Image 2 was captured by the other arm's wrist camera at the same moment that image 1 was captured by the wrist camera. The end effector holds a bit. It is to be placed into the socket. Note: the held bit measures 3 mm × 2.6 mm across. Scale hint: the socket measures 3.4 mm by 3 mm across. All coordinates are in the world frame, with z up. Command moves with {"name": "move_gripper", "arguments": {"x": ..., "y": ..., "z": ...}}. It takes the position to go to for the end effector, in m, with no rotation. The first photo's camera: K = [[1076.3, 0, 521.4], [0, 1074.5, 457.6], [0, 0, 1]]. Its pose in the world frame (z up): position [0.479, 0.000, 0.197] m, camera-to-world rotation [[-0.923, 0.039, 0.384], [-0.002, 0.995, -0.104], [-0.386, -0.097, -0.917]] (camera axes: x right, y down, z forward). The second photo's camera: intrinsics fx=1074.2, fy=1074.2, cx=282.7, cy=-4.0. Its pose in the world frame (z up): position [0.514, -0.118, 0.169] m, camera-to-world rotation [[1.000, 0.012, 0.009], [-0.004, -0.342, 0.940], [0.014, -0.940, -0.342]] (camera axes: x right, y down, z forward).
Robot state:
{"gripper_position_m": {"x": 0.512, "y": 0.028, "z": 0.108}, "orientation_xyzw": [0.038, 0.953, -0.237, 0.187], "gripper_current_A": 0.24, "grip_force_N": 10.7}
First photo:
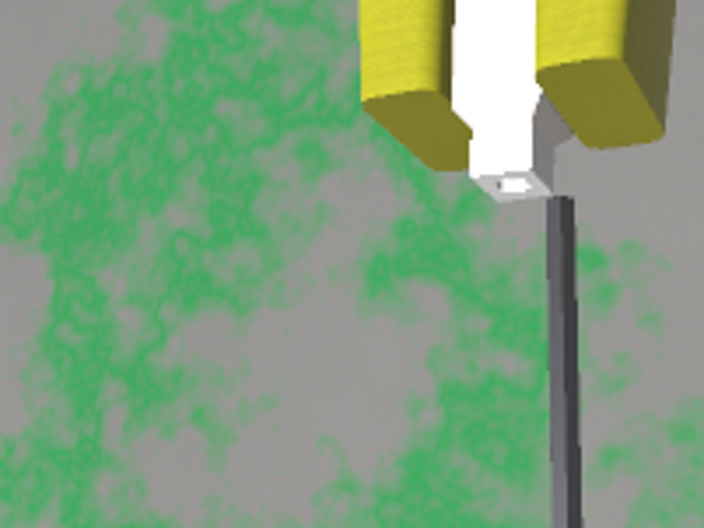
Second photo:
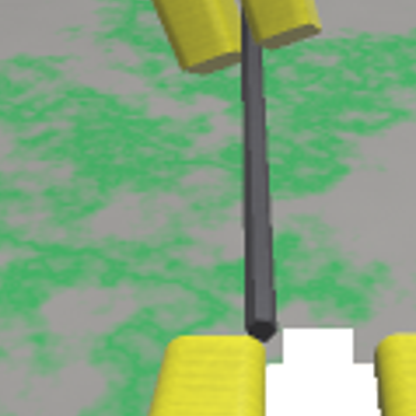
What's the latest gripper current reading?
0.24 A
